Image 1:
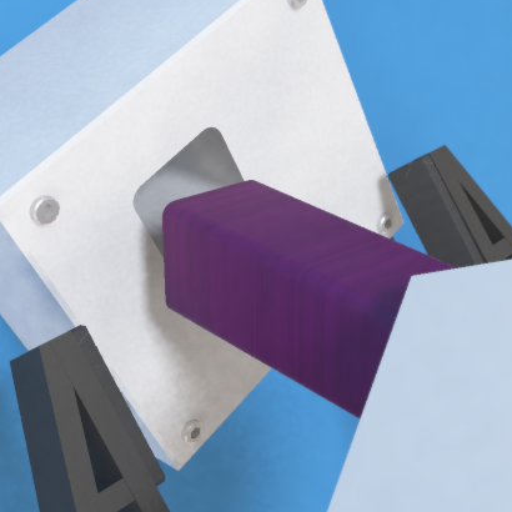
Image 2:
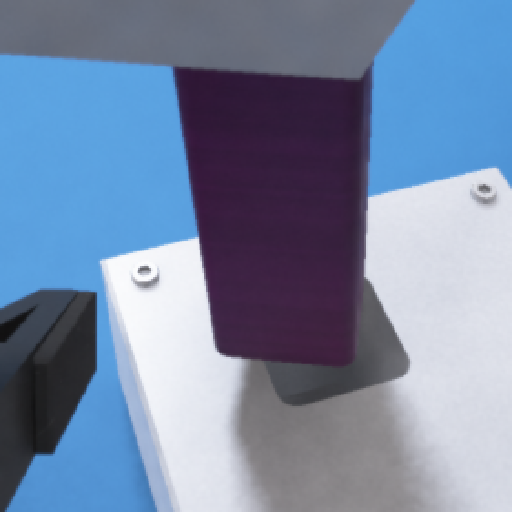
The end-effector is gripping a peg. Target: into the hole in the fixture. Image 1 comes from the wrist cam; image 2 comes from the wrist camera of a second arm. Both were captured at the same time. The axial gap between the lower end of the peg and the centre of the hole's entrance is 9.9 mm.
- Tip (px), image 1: (213, 244)
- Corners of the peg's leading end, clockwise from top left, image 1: (161, 203), (260, 176), (260, 279), (165, 313)

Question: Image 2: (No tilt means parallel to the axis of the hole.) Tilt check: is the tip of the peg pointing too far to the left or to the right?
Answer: right

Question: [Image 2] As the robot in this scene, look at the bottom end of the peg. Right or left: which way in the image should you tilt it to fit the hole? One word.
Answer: left

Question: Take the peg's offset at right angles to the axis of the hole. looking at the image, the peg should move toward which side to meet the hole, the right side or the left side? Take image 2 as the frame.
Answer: the right side

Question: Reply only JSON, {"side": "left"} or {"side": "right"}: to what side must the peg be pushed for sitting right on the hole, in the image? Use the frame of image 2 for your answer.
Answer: {"side": "right"}
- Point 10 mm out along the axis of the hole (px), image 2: (330, 291)
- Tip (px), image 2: (292, 305)
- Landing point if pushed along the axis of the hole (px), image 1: (172, 226)
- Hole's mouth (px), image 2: (325, 335)
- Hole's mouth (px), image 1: (195, 201)
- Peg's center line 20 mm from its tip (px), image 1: (298, 286)
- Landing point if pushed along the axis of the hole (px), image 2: (289, 348)
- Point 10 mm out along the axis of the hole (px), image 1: (237, 218)

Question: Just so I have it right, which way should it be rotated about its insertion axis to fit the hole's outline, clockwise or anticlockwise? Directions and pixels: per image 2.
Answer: Anticlockwise
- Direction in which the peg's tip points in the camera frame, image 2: [0.04, 0.67, 0.74]

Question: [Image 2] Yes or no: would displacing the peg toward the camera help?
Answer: No

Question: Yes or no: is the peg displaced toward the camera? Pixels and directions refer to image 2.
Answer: Yes
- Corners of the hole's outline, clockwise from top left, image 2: (239, 299), (363, 268), (417, 373), (283, 411)
